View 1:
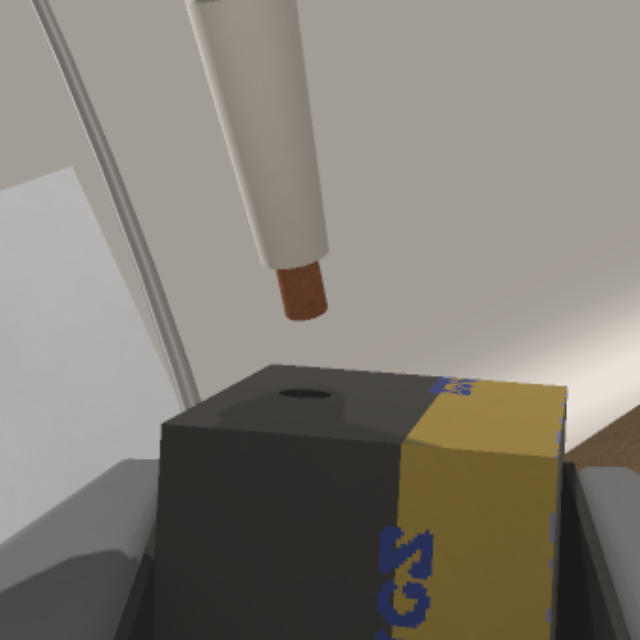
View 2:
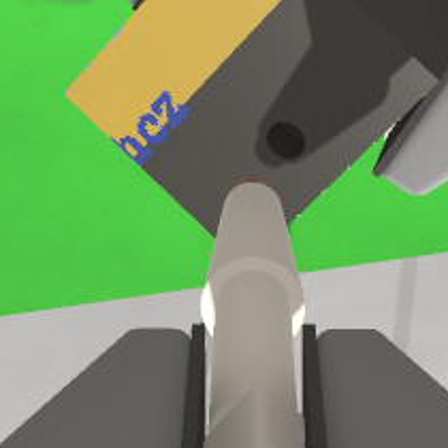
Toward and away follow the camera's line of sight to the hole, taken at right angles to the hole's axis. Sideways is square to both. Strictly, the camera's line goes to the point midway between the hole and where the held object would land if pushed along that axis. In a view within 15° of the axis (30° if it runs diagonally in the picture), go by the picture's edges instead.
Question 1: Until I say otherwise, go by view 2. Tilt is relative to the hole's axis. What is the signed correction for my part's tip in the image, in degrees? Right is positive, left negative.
12°

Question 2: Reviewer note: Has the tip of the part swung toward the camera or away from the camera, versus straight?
The tip has swung 18° away from the camera.

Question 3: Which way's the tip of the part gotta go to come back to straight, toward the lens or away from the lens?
Toward

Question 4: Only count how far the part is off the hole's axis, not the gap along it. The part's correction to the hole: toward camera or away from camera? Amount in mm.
Toward camera, 3.3 mm.
